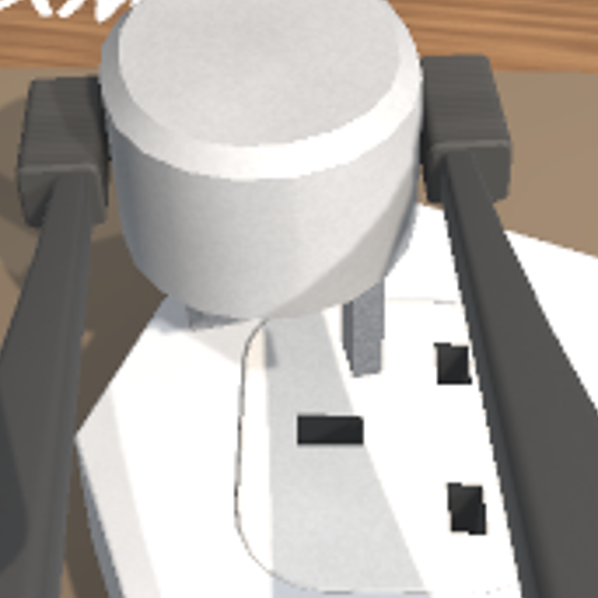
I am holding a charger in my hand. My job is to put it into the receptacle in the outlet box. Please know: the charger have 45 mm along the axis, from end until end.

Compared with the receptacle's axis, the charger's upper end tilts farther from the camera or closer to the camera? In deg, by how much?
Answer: 1° farther
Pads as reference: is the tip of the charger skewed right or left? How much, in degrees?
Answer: 0°
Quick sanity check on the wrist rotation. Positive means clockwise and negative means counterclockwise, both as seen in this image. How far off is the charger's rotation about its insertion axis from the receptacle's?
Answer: -13°
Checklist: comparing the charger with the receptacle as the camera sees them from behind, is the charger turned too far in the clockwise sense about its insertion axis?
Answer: No
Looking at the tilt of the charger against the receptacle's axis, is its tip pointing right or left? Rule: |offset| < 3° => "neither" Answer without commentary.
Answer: neither
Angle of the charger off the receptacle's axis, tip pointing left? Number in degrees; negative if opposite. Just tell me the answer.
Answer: -2
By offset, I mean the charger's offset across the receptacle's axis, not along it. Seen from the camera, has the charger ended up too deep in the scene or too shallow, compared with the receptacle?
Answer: Too deep
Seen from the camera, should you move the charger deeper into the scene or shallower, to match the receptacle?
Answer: Shallower
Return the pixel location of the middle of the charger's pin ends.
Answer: [272, 307]
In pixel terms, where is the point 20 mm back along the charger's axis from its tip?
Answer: [266, 201]
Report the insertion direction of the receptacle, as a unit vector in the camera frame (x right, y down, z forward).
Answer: [0.02, 0.80, 0.61]
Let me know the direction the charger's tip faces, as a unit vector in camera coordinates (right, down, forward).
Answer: [0.04, 0.81, 0.59]
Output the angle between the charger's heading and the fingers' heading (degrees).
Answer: 90
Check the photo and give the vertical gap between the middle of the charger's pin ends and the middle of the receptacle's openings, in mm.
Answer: 10.1
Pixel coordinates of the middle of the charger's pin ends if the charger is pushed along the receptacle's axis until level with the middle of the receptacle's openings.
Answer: [273, 355]
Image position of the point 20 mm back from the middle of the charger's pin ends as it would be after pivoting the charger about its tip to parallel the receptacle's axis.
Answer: [270, 203]
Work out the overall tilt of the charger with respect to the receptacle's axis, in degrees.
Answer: 2
